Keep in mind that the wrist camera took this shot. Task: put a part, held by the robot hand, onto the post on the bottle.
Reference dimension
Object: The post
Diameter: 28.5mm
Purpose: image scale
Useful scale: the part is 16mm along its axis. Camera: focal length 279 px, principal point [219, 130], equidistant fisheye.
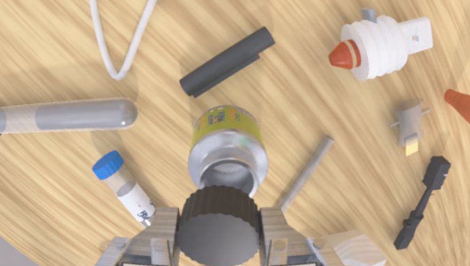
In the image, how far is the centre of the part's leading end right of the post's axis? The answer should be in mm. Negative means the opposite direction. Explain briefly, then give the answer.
Leading end at [220, 214], post at [229, 184]
Gap along the axis ≈ 15.9 mm
Pushed straight on, it lands at [220, 191]
Its miss has a component of 8.7 px left
Scale that way ≈ 2.13 px/mm
Offset = 8.7 / 2.13 = 4.1 mm
Answer: -4.1
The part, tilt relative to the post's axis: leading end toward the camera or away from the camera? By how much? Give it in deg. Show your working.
If it were straight, the part would be seen about 43° from end-on
It's seen about 44° from end-on
Its tail end leans 44 - 43 = 1° away from the camera, so its leading end points toward the camera
Answer: 1° toward
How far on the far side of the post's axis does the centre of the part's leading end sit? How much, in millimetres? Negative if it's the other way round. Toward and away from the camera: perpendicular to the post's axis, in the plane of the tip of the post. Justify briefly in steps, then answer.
Leading end at [220, 214], post at [229, 184]
Gap along the axis ≈ 15.9 mm
Pushed straight on, it lands at [220, 191]
Its miss has a component of 7.4 px away from the camera
Scale that way ≈ 1.67 px/mm
Offset = 7.4 / 1.67 = 4.4 mm
Answer: 4.4
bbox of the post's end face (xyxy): [199, 159, 258, 206]
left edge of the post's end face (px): [199, 184]
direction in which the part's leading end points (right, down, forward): [0.07, -0.44, 0.89]
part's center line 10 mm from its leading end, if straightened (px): [220, 231]
